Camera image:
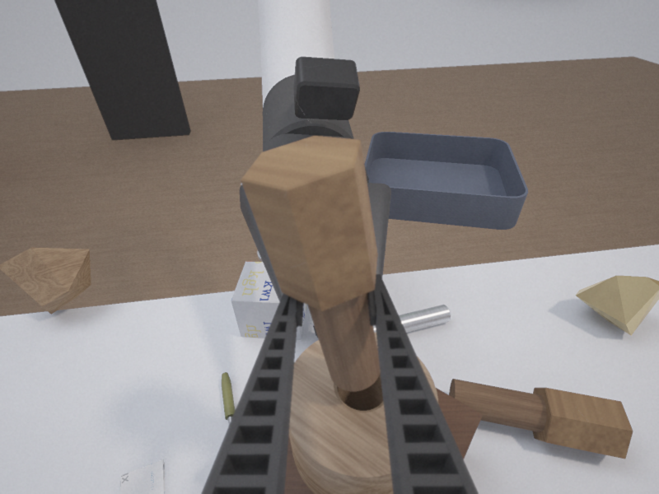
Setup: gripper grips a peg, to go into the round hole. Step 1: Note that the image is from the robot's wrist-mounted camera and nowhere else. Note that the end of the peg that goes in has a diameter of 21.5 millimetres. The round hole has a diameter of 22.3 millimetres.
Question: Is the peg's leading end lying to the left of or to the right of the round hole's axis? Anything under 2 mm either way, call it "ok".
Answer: left
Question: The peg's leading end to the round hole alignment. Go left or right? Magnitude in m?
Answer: right, 0.0035 m
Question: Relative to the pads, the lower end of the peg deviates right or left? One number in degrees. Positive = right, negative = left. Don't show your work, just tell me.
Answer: 10
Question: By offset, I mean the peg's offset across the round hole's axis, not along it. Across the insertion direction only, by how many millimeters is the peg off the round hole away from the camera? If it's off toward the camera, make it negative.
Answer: -1.7 mm
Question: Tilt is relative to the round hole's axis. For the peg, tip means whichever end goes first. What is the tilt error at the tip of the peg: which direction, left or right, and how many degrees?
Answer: Right, 11°
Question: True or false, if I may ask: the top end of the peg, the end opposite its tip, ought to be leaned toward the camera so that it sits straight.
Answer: True
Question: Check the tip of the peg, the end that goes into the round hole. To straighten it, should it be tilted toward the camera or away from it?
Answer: Away from it
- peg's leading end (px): [354, 368]
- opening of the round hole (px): [361, 384]
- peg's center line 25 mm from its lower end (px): [344, 327]
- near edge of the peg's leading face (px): [352, 391]
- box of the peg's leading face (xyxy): [329, 347, 380, 391]
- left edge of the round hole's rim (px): [337, 382]
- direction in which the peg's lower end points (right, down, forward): [0.19, 0.80, 0.57]
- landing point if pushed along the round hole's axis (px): [353, 387]
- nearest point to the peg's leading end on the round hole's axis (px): [363, 365]
